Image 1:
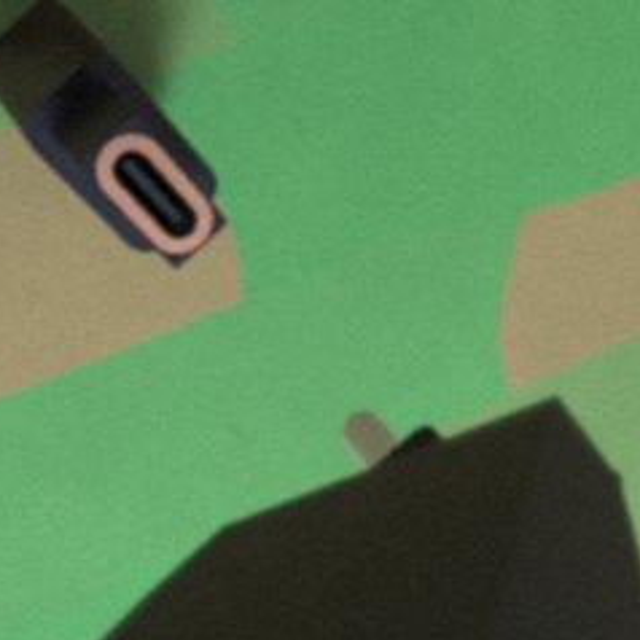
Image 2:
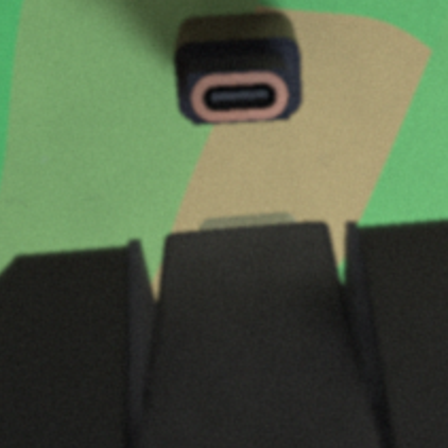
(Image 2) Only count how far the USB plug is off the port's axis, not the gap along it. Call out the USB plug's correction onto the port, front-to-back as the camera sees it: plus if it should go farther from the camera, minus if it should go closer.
+1 mm
